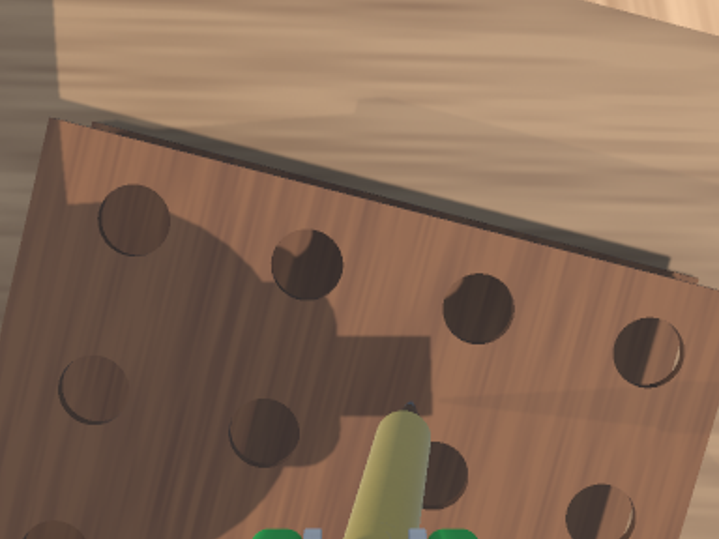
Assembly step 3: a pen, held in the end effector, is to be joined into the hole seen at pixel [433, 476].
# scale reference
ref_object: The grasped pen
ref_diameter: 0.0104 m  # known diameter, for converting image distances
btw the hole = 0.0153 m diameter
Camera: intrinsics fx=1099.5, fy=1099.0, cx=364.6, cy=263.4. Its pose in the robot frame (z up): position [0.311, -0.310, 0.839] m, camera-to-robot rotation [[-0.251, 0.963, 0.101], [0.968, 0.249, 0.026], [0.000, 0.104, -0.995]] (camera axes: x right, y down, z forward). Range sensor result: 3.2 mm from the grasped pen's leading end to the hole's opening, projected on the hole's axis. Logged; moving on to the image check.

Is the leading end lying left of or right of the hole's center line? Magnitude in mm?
left, 1.7 mm
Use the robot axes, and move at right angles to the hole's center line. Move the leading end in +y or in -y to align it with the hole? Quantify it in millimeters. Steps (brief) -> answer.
Move right ≈ 1.7 mm, along [-0.43, 0.90, 0.00]
Move away from the camera ≈ 17.3 mm, along [0.90, 0.43, 0.00]
y: 1.7 × 0.9 + 17.3 × 0.43 = 9.0 mm
Answer: +y, 9.0 mm
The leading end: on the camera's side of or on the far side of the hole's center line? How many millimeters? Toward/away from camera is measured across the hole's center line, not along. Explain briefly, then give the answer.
Leading end at [410, 403], hole at [433, 476]
Gap along the axis ≈ 3.2 mm
Pushed straight in, it lands at [410, 400]
Its miss has a component of 78.9 px towards the camera
Scale that way ≈ 4.56 px/mm
Offset = 78.9 / 4.56 = 17.3 mm
Answer: camera's side, 17.3 mm
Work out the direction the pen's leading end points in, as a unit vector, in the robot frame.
[-0.06, 0.09, -0.99]
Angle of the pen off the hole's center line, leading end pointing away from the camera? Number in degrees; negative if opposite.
-1
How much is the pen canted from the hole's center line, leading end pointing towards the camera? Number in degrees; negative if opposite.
1
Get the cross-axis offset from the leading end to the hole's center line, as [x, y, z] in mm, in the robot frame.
[14.9, 9.0, 0.0]
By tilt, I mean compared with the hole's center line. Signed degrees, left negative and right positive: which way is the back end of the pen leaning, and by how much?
-6°
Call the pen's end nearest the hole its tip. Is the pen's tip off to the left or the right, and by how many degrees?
The right, 6°
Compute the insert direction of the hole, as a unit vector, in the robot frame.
[0.00, 0.00, -1.00]
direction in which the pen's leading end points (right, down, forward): [0.10, -0.14, 0.99]
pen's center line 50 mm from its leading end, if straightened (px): [423, 473]
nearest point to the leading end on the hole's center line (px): [434, 480]
